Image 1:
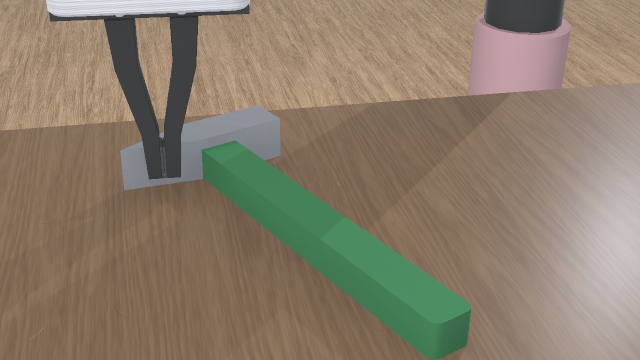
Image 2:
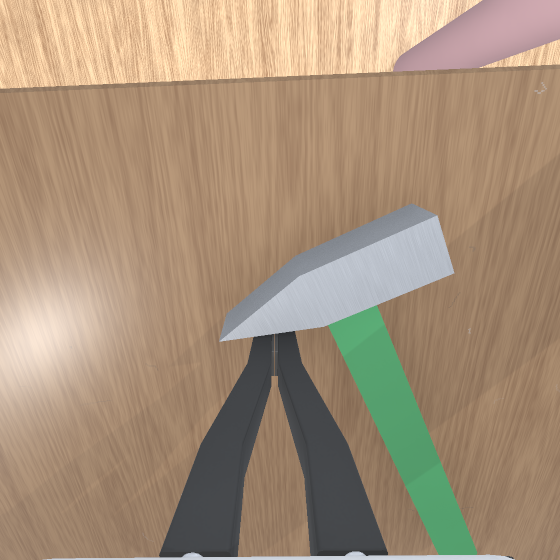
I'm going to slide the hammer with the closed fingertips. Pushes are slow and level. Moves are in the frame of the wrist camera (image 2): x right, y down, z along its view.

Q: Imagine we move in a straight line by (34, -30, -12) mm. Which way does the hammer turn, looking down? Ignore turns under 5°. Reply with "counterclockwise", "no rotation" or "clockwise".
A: clockwise

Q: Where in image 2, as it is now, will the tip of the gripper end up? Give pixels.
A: (343, 280)

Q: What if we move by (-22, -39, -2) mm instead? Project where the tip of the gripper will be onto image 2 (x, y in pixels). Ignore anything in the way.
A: (233, 264)
